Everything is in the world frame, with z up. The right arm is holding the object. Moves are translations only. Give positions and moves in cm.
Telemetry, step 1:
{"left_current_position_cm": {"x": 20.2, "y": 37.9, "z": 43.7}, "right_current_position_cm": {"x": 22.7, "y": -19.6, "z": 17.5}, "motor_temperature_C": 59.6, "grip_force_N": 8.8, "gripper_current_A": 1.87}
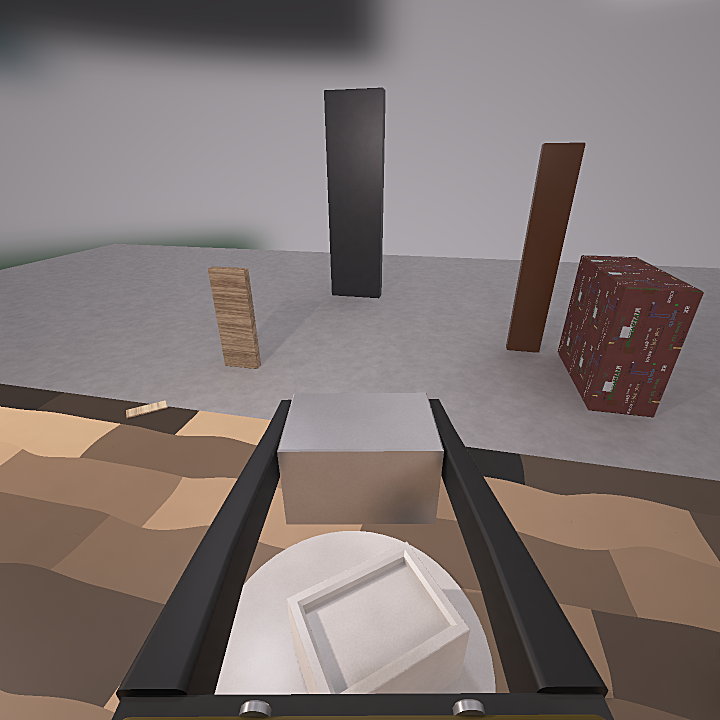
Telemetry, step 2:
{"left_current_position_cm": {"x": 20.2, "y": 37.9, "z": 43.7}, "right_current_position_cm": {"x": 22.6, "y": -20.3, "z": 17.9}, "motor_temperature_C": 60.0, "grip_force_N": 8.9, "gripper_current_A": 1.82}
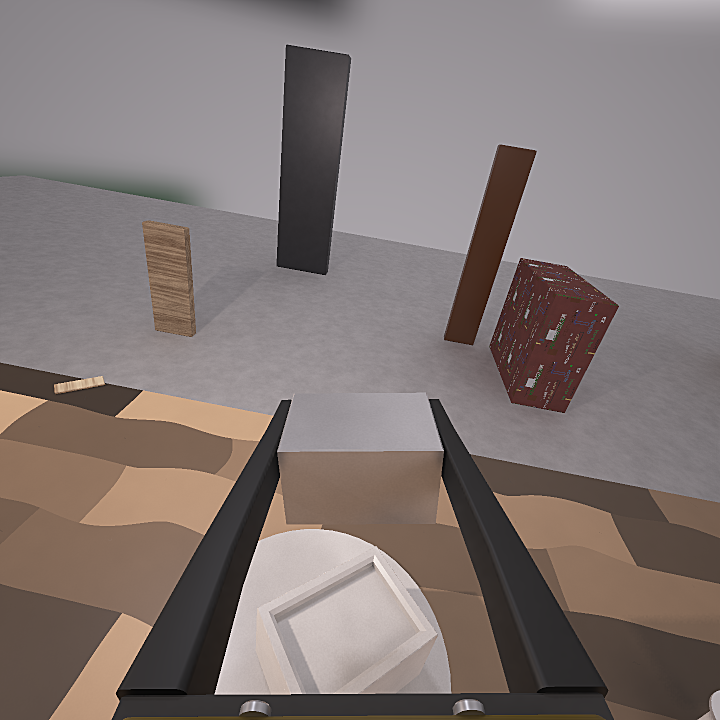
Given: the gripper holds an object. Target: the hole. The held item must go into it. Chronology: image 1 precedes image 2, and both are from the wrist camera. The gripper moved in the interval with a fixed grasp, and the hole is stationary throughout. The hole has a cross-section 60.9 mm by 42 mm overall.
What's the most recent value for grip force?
8.9 N

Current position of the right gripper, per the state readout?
{"x": 22.6, "y": -20.3, "z": 17.9}

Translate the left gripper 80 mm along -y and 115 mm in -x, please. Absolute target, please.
{"x": 8.7, "y": 29.9, "z": 43.7}
